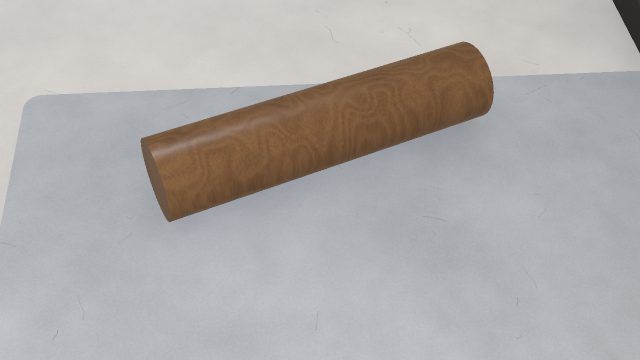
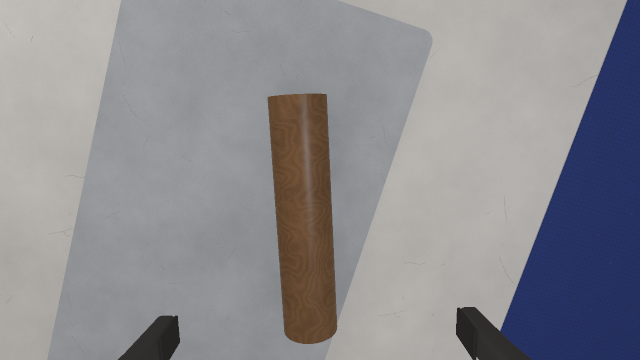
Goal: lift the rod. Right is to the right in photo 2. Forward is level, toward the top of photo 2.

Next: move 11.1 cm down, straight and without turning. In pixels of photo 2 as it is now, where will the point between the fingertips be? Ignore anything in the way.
(316, 232)

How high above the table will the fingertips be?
2.5 cm

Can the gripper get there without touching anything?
Yes.

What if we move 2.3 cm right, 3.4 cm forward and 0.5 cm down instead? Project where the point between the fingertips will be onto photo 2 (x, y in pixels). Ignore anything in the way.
(380, 232)

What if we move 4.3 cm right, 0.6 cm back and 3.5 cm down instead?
(409, 295)

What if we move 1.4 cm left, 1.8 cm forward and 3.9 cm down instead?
(287, 243)

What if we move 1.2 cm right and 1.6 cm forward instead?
(350, 282)

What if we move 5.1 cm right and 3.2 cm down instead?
(427, 285)

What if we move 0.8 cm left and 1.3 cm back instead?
(298, 356)

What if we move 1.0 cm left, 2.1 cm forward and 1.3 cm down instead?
(291, 258)
